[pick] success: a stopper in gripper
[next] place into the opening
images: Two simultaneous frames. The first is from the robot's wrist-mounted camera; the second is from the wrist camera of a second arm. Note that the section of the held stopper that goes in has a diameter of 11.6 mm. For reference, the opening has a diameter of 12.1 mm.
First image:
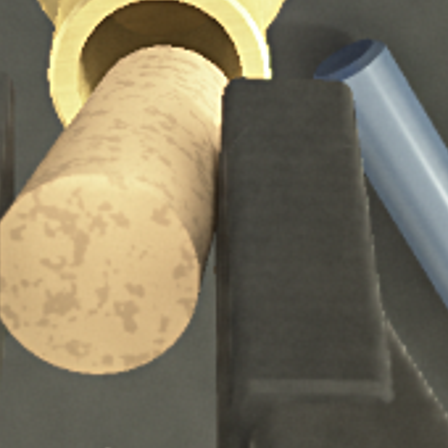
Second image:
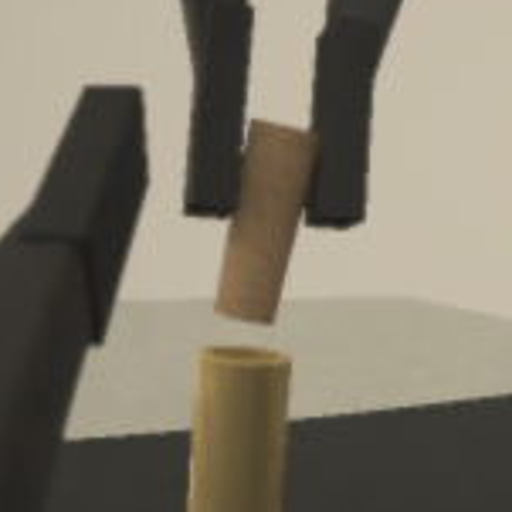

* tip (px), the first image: [166, 117]
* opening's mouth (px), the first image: [160, 77]
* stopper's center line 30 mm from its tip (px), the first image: [101, 258]
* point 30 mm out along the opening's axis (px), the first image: [158, 217]
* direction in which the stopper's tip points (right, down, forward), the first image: [0.00, -0.31, 0.95]
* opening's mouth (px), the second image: [244, 353]
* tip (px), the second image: [243, 316]
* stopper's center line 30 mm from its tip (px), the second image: [282, 142]
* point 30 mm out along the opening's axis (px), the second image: [259, 176]
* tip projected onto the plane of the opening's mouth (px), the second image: [241, 352]
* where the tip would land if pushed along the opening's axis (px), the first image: [166, 92]
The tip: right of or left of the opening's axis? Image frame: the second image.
left
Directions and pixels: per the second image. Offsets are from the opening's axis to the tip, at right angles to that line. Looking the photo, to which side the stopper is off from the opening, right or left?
Left
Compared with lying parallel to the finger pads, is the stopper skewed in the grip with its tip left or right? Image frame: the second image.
left
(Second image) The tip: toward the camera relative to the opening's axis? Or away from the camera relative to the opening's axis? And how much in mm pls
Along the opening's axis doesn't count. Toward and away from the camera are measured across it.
away, 1 mm
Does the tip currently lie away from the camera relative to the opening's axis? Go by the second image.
yes
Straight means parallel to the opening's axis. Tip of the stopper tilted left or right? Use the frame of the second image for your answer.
Left
